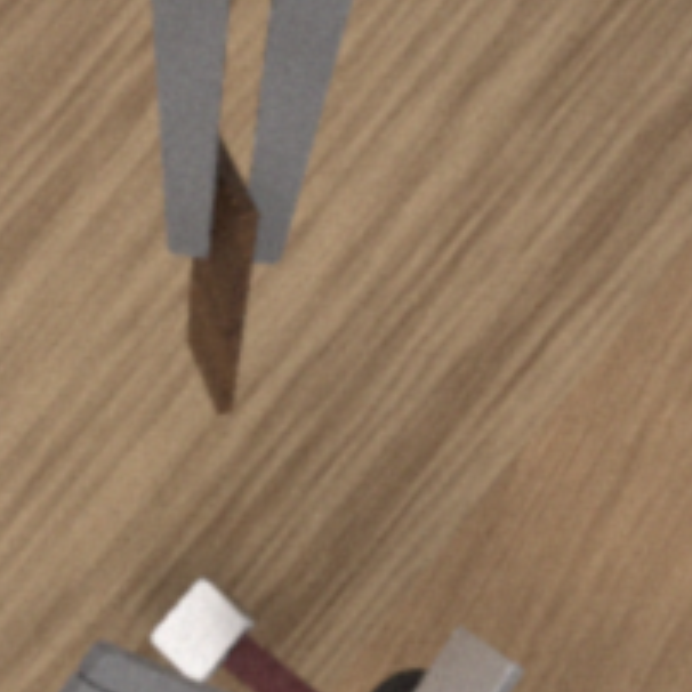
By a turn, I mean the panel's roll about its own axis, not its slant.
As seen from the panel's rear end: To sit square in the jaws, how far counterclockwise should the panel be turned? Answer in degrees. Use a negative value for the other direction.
-25
